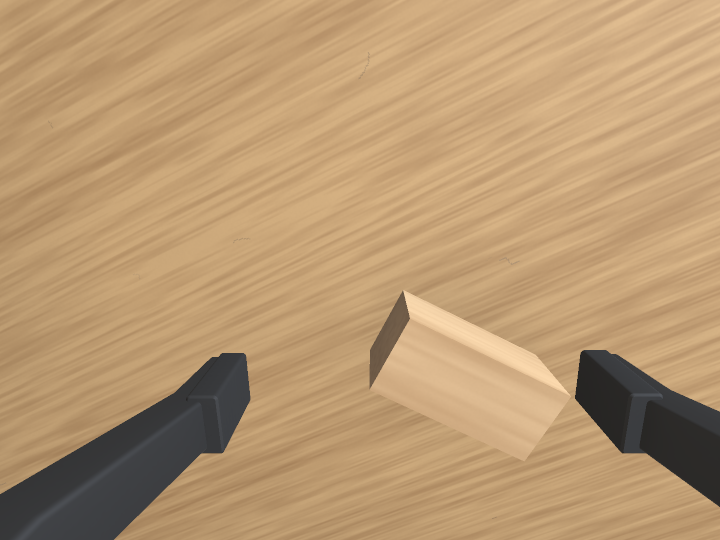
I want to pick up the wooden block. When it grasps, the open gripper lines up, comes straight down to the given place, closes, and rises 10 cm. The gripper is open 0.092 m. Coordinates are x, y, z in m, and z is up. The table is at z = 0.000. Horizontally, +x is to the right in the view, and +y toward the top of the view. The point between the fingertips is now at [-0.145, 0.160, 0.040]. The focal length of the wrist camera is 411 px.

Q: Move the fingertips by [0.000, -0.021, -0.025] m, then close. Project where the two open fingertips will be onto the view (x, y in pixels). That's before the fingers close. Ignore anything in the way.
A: [273, 393] and [534, 392]

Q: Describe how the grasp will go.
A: A finger hits the wooden block on the way in.
